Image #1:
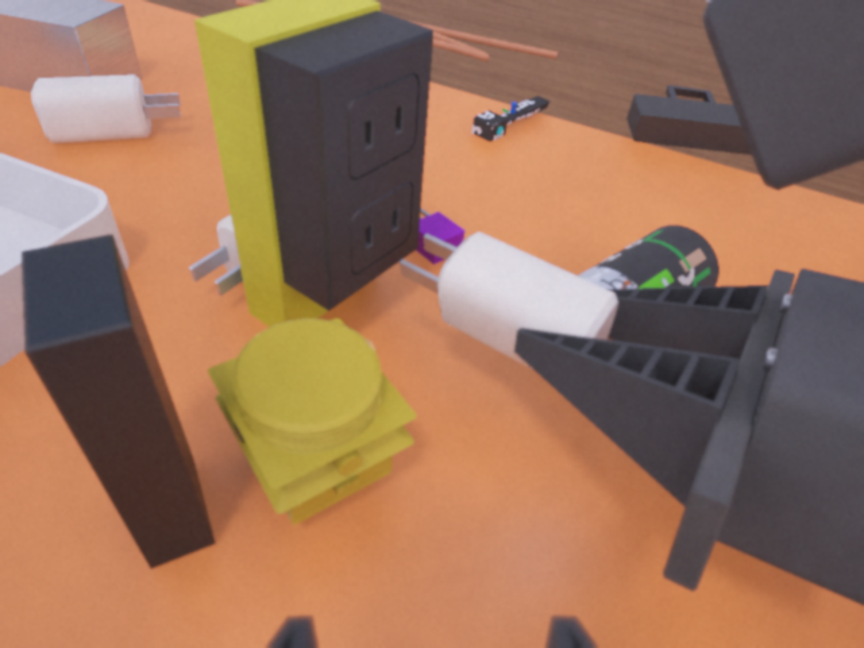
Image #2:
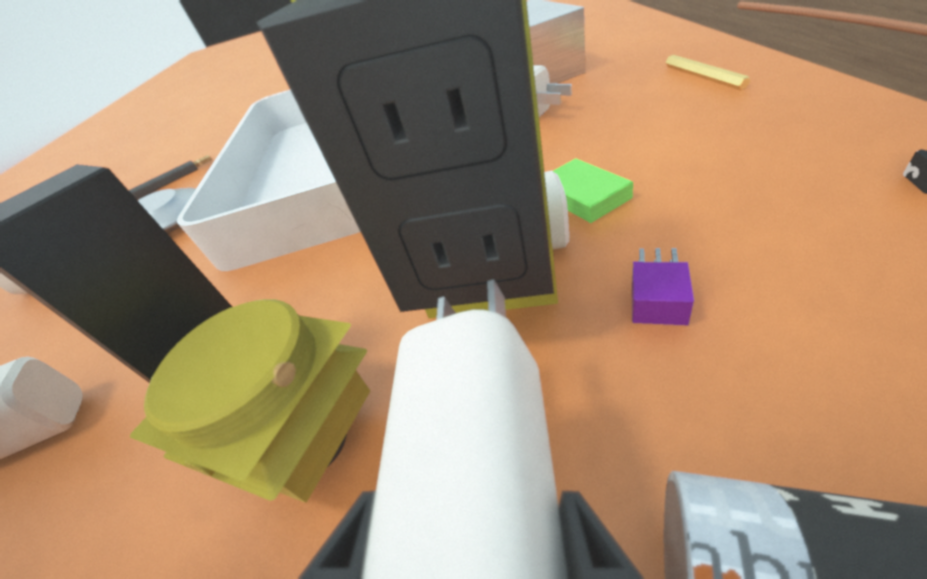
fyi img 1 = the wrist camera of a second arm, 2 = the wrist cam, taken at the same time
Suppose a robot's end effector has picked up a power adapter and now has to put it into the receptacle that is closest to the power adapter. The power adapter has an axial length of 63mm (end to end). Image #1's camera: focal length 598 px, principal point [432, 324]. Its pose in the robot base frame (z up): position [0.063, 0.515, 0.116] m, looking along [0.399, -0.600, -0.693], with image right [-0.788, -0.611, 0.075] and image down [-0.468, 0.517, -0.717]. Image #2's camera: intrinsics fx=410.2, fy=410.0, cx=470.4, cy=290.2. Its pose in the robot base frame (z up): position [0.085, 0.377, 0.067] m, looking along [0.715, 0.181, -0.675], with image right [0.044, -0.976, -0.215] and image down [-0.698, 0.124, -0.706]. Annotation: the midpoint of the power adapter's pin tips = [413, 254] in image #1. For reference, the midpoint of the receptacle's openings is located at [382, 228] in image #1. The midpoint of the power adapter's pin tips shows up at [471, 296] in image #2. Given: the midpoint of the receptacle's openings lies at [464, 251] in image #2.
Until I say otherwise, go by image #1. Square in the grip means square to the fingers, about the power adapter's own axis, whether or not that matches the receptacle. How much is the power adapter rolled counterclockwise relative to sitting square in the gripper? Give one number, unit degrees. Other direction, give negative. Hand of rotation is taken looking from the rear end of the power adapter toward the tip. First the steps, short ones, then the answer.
Across its tip, its midline runs from [399, 268] to [426, 239]
Square in the fingers, that would run from [400, 260] to [425, 247]
So it's rolled about 26° counterclockwise
Answer: 26
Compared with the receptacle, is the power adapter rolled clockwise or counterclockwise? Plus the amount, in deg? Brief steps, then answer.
Across its tip, its midline runs from [399, 268] to [426, 239]
Matched to the receptacle, that would run from [399, 264] to [426, 243]
So it's rolled about 13° counterclockwise
Answer: 13° counterclockwise
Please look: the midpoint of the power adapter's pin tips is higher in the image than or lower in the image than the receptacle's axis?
lower
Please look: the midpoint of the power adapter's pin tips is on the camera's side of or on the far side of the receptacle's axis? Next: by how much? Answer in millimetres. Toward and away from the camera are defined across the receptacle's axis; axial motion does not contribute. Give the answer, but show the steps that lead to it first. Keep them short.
Image #1: tip at [413, 254], receptacle at [382, 228]
Image #2: tip at [471, 296], receptacle at [464, 251]
Let g be the gap along the axis, d the offset away from image #1's camera, and s the offset downward in image #1
s ≈ 2.5 mm
In image #1 it looks 12.1 mm out along the axis: 0.85 g + 0.53 d = 12.1
In image #2 it looks 2.4 mm across the axis (right is positive): 0.9 d - 0.44 s = 2.4
Solving: g = 11.8 mm, d = 3.9 mm
Answer: 3.9 mm to the far side
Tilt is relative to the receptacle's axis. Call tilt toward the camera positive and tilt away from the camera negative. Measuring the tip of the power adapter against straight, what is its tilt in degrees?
+2°
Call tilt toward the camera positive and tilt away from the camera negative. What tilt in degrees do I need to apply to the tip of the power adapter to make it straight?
-2°
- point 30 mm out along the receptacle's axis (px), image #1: [459, 269]
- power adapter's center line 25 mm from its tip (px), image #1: [480, 287]
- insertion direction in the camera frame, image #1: [-0.79, -0.47, 0.40]
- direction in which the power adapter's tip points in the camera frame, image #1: [-0.82, -0.44, 0.37]
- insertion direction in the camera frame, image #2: [0.04, -0.70, 0.72]
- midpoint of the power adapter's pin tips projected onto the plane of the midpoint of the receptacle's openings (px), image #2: [473, 264]
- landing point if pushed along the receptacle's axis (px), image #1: [384, 238]
